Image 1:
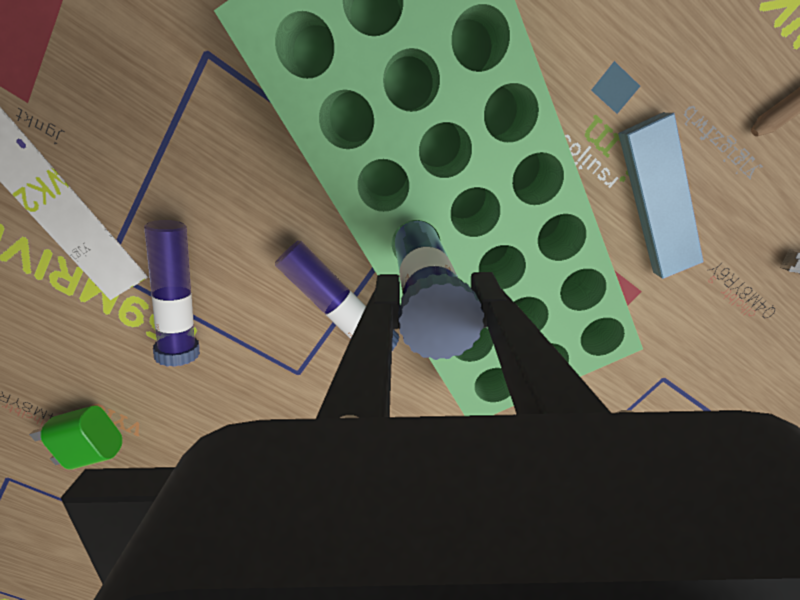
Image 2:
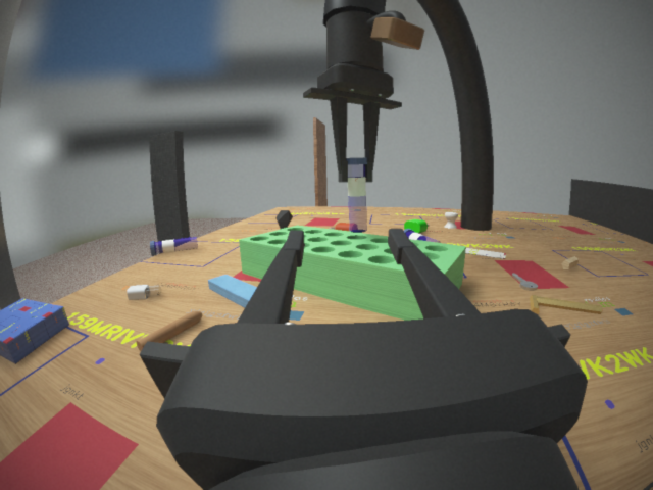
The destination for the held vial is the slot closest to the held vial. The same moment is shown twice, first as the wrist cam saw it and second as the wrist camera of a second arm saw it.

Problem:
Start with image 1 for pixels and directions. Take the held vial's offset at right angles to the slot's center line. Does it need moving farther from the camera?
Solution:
Yes.
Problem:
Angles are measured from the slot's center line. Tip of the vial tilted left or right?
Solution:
Left
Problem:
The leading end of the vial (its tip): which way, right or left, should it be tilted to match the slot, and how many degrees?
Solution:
Right, 2.3°
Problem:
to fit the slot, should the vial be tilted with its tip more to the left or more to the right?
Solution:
right
